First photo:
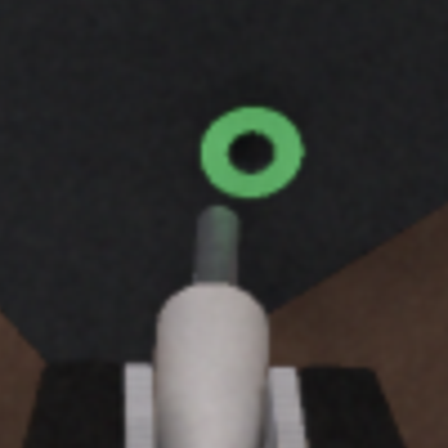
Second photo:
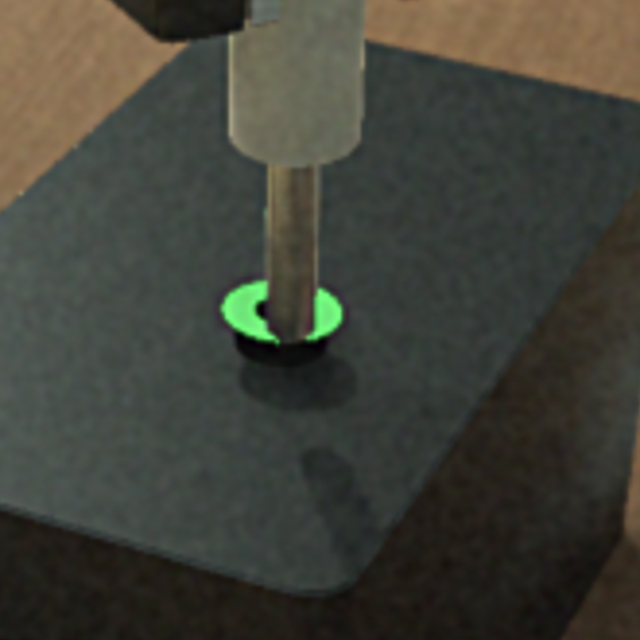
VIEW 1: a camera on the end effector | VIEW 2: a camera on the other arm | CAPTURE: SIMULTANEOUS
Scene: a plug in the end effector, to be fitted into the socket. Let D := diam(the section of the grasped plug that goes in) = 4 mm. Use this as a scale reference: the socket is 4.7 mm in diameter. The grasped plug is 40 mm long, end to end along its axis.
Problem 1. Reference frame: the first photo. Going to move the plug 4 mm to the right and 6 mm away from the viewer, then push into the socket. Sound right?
No. That move goes the wrong way. Tilt the plug's tail end 4.5 degrees to the right and 2.4 degrees toward the viewer, pivoting on its tip. Move the plug 4 mm to the right and 6 mm toward the viewer. Then push it straight in.
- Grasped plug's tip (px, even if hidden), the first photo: (218, 221)
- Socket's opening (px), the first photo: (251, 152)
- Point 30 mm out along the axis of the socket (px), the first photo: (272, 319)
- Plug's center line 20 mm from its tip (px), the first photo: (212, 342)
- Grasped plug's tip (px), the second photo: (290, 332)
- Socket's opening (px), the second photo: (282, 311)
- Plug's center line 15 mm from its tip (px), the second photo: (294, 166)
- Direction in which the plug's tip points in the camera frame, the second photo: [-0.01, 0.80, 0.60]
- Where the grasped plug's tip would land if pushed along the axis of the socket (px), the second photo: (288, 355)
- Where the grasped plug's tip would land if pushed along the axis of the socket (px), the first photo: (217, 210)
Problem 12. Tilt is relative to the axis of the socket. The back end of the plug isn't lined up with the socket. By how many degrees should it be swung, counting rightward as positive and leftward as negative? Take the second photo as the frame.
+1.9°
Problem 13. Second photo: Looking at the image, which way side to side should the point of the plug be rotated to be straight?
Left
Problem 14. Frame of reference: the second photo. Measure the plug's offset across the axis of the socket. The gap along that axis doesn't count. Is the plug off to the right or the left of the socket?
It's off to the right.
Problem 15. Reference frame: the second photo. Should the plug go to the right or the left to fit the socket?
It should go to the left.
